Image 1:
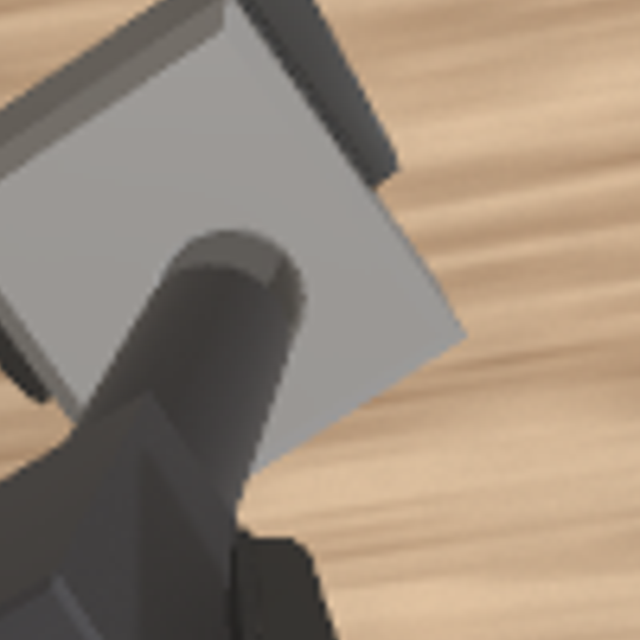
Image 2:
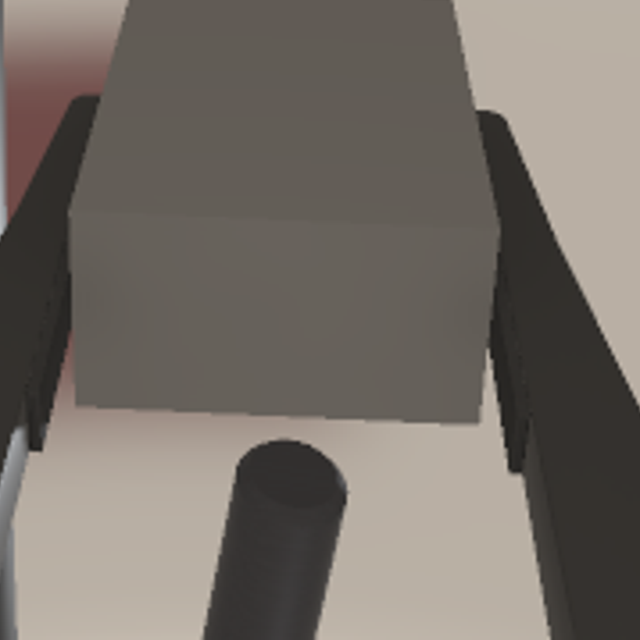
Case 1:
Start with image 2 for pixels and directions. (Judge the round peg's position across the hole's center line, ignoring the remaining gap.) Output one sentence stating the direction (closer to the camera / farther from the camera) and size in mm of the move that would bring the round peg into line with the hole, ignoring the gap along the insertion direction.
Move it 4.8 mm farther from the camera.

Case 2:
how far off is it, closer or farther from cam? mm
closer, 4.8 mm

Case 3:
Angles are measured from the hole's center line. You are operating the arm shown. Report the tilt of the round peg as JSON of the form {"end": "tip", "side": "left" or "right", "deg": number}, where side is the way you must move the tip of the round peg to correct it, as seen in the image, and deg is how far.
{"end": "tip", "side": "left", "deg": 8}

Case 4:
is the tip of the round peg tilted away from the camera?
yes

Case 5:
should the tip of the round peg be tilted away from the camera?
no
